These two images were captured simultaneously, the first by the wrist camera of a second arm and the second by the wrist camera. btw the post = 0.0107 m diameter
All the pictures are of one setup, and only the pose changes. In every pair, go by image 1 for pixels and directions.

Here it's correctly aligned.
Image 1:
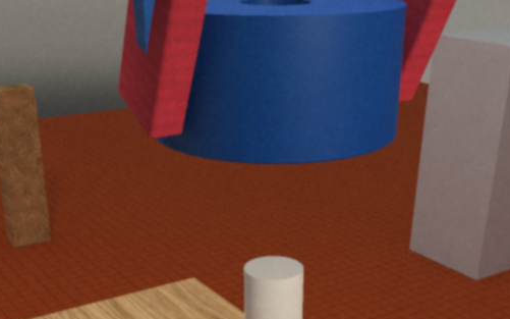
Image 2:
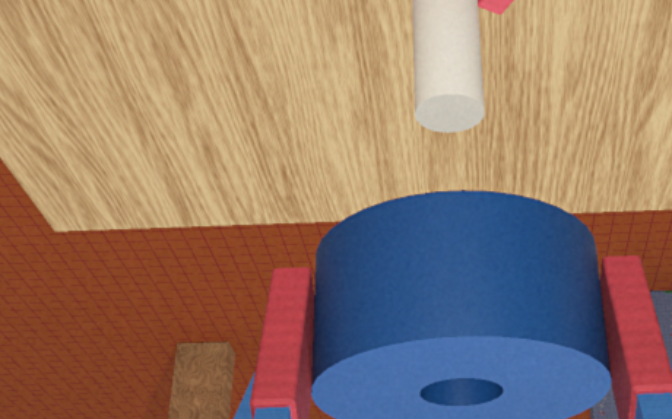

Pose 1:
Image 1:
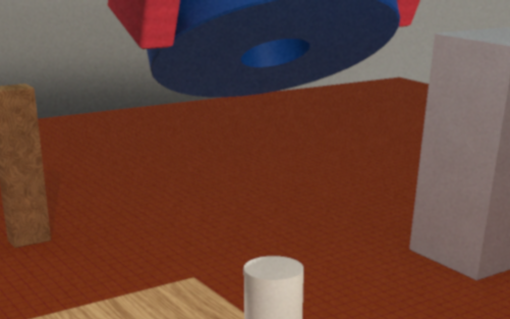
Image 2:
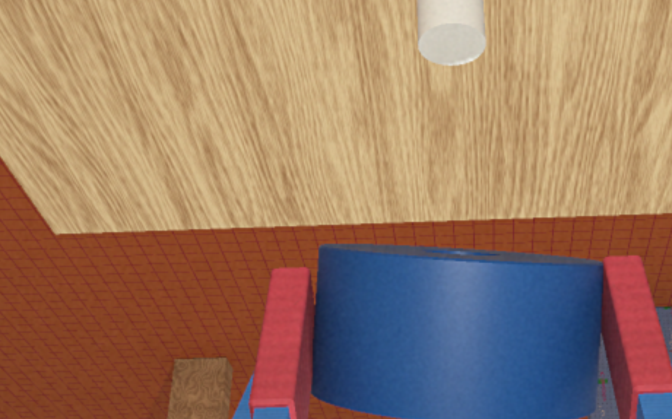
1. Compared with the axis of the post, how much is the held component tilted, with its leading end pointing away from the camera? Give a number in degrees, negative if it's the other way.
-28
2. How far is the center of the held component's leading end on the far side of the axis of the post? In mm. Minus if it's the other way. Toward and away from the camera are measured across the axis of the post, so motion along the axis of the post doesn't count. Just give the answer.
-0.1
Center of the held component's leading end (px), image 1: (275, 53)
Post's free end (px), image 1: (273, 267)

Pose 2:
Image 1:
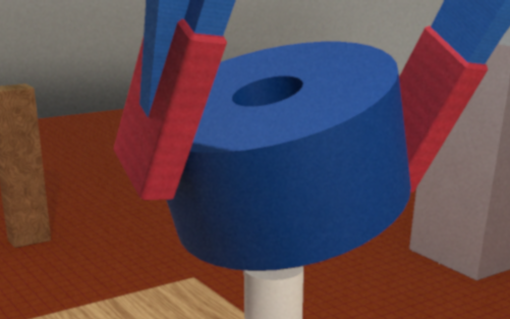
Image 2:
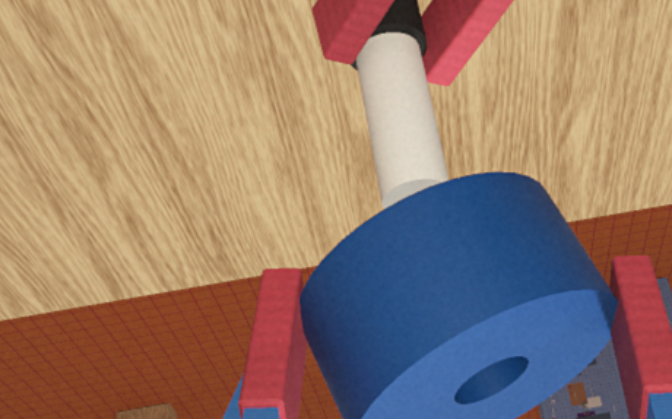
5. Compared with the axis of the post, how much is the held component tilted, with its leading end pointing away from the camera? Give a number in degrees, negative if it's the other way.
10
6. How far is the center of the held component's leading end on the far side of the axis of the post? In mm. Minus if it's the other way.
-3.1
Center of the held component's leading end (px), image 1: (291, 203)
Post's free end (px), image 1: (273, 267)
